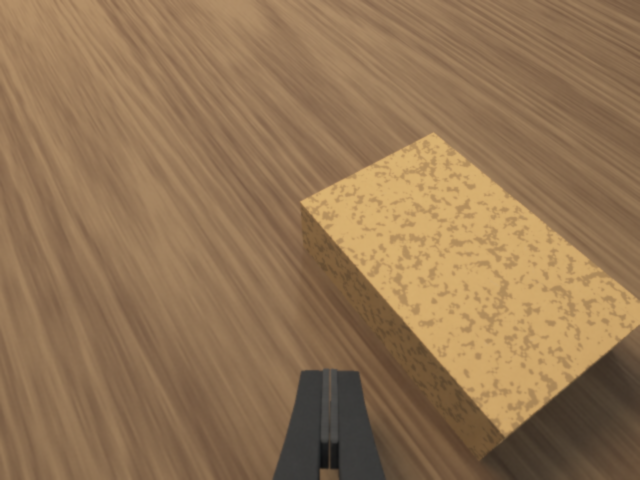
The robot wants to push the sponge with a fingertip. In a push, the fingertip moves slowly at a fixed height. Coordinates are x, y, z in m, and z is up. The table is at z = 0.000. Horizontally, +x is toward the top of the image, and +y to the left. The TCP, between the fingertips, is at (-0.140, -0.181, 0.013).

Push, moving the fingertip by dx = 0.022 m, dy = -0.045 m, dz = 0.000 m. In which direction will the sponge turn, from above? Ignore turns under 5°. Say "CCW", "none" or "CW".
CCW
